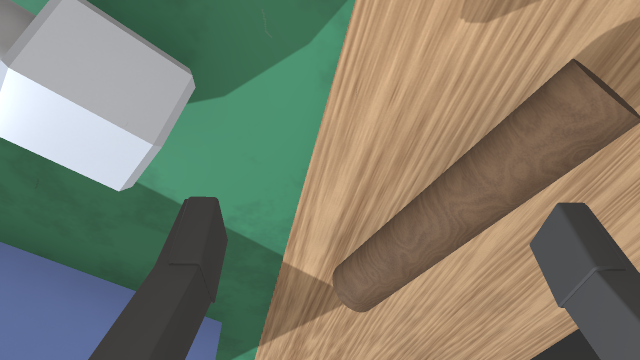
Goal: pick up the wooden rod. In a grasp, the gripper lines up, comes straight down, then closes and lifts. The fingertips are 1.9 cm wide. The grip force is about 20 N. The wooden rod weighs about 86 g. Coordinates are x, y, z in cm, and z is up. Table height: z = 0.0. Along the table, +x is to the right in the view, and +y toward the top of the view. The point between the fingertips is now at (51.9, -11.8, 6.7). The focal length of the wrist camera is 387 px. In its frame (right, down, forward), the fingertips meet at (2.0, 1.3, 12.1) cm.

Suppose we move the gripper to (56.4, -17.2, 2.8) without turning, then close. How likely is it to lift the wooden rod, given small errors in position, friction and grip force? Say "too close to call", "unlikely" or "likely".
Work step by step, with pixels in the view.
Open fingertips: (351, 230) and (557, 232)
Their height above the table: 2.8 cm
Way in: clear.
The fingers overlap it by 0.5 cm from their tips.
They meet a corner or a slope.
That's too steep for friction to hold.
Answer: unlikely

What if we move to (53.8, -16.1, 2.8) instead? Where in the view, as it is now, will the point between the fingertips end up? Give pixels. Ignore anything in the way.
(402, 216)

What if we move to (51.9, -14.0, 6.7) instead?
(376, 261)
